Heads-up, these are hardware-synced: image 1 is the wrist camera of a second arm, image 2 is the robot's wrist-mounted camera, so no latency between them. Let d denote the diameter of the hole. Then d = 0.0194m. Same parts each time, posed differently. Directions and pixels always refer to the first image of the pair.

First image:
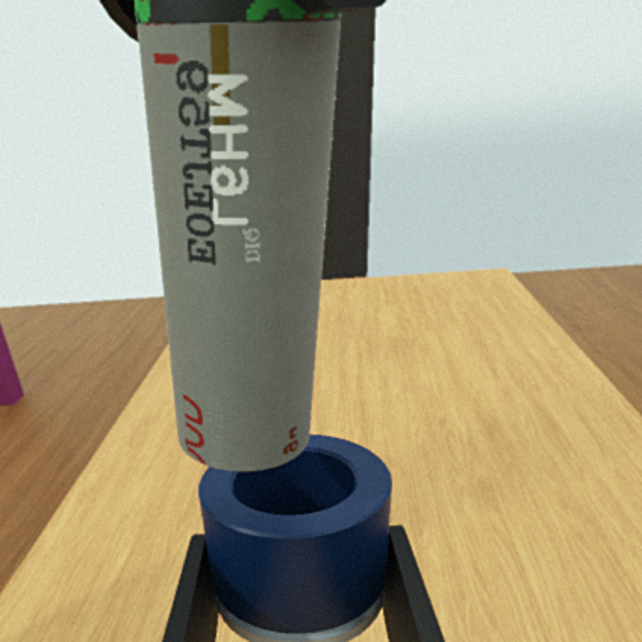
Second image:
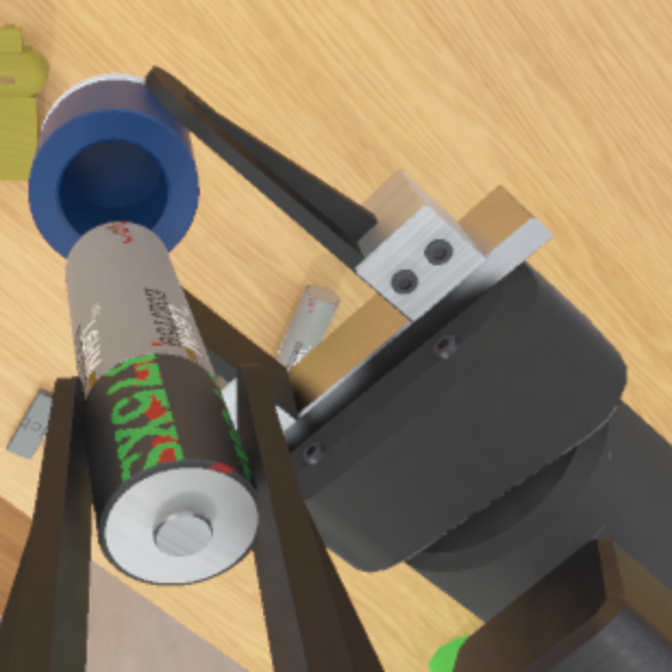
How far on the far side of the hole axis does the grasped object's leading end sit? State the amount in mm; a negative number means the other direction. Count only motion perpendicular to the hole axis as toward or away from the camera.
-6.2

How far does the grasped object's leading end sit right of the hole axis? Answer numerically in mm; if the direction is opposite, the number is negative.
-6.9

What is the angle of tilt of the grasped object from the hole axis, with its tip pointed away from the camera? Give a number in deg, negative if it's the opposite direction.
5

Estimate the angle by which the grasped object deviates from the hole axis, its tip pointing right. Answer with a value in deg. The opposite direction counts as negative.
-5

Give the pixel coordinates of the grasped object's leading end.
(243, 435)

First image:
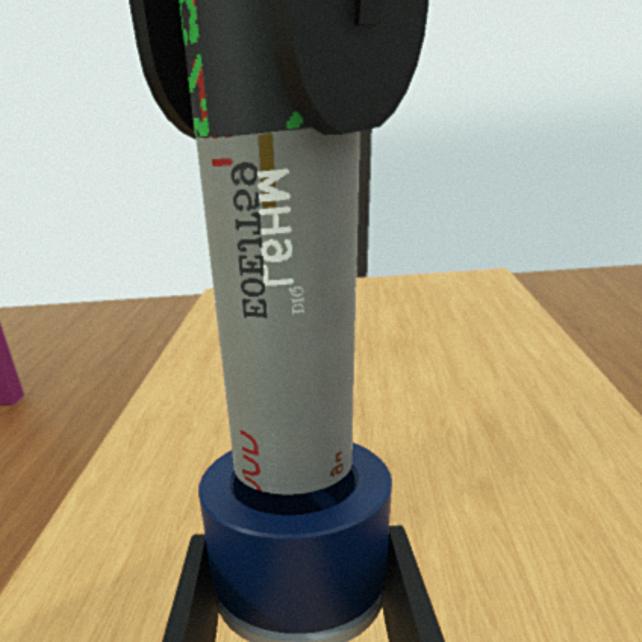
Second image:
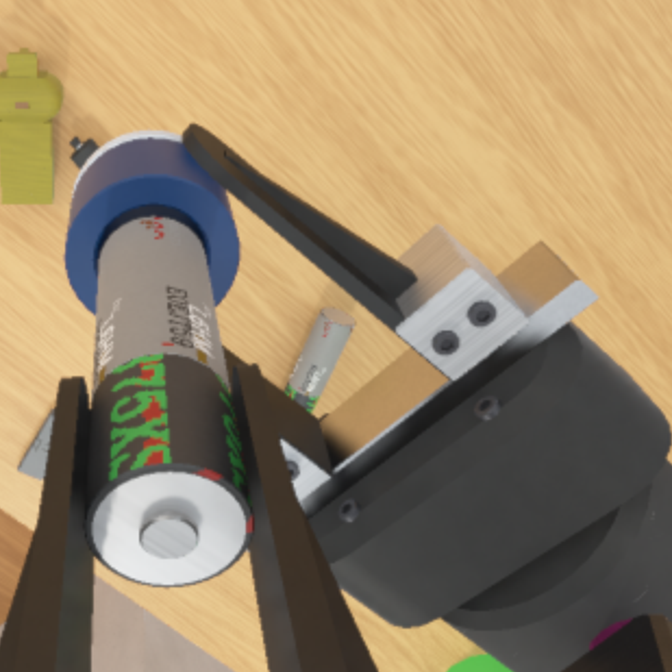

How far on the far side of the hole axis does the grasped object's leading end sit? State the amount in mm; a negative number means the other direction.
0.0

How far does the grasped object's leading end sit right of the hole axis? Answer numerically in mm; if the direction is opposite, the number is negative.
0.0

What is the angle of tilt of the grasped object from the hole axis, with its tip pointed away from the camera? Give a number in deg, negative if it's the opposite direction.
0

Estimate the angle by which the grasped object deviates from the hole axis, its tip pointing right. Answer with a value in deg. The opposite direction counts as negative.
0

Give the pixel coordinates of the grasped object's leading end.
(292, 464)

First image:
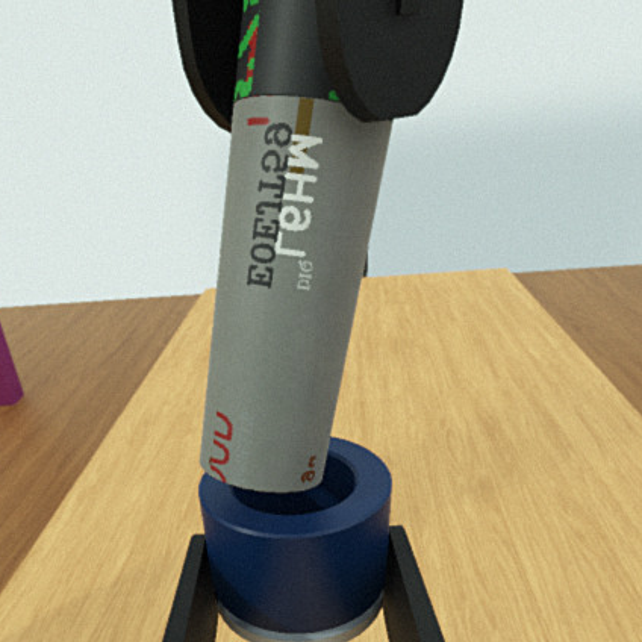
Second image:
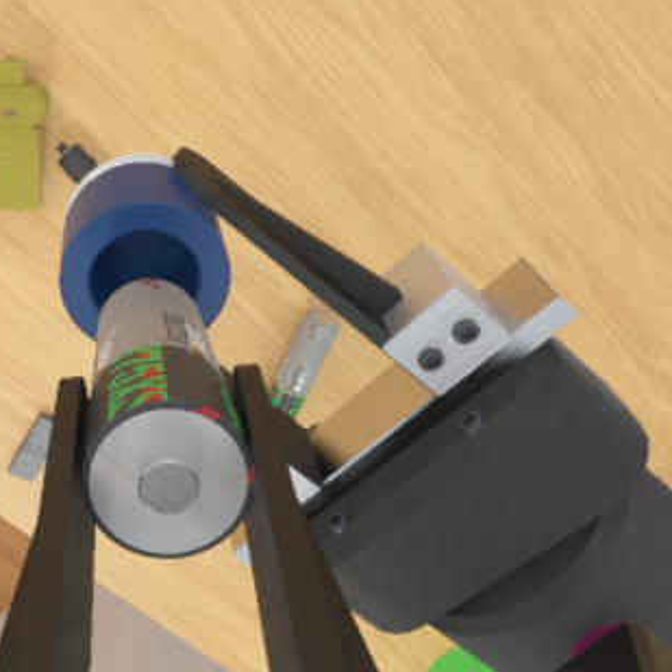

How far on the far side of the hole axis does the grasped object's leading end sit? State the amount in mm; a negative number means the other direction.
-4.7

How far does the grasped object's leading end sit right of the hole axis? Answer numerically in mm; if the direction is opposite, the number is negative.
-4.9

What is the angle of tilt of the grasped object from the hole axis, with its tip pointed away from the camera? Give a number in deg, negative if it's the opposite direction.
-11

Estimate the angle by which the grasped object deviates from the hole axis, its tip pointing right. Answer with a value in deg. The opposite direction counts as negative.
-12

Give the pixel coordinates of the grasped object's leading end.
(260, 470)

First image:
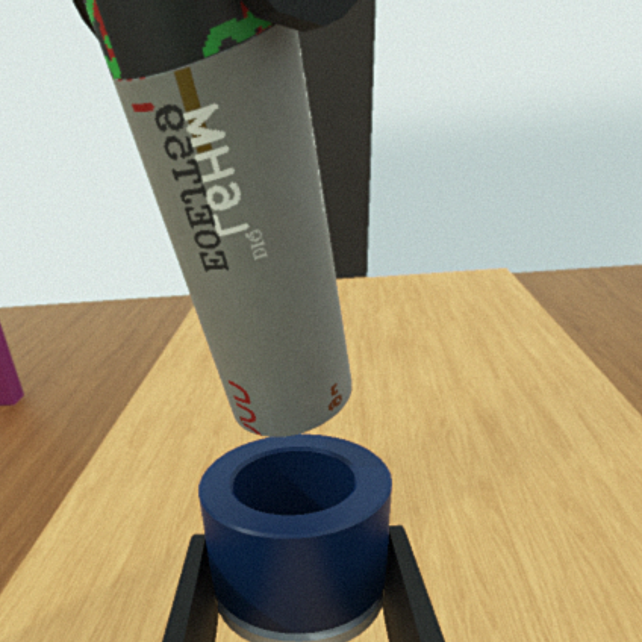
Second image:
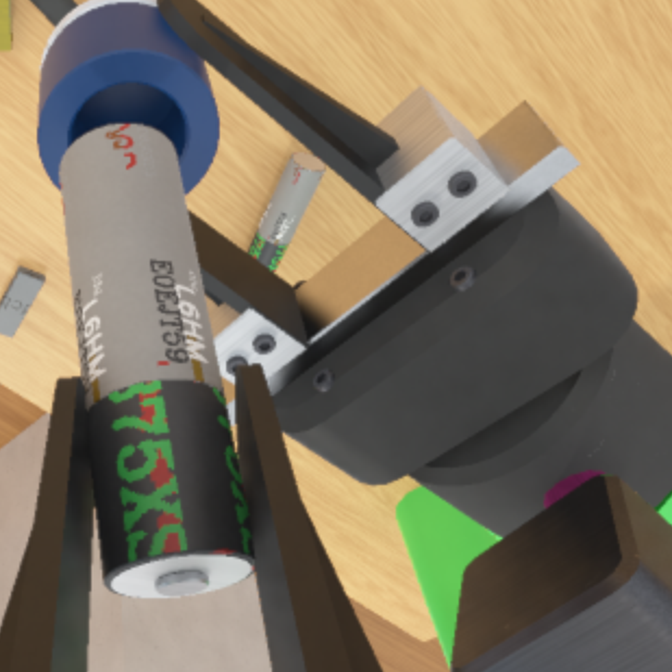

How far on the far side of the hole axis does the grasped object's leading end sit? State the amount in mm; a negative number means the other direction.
3.2

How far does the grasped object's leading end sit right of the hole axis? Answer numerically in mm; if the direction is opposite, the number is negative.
0.3

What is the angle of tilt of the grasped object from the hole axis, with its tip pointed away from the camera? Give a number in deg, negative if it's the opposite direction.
13

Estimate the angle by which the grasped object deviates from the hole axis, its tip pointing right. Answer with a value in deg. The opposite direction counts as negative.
10

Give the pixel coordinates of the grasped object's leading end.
(291, 396)

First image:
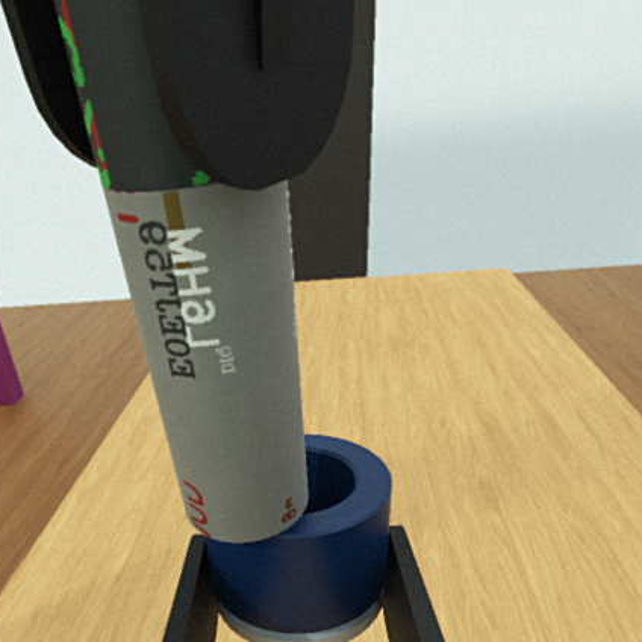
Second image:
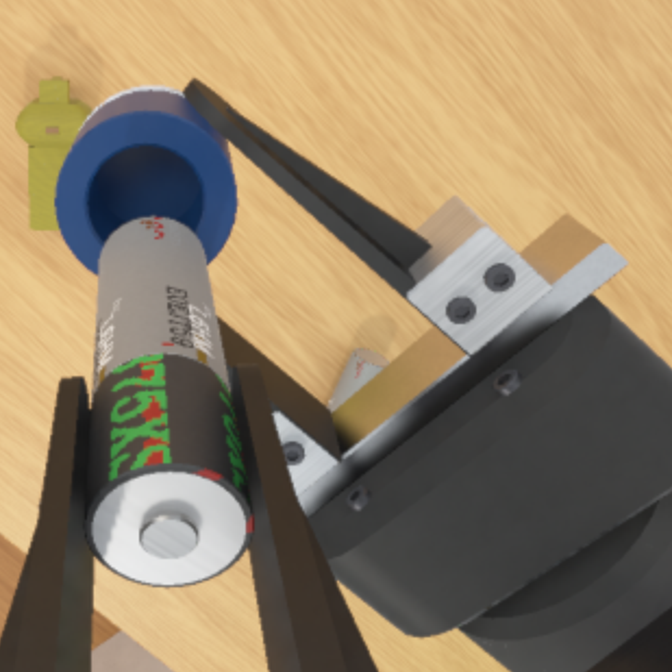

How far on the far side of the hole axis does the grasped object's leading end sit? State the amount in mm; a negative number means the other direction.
-7.3

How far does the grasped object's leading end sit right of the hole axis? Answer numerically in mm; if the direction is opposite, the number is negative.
-7.4

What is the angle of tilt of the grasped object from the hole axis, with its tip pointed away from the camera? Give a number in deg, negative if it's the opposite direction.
6

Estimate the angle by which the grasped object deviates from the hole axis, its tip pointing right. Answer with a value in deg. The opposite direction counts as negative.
2

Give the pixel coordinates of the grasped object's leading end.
(246, 501)
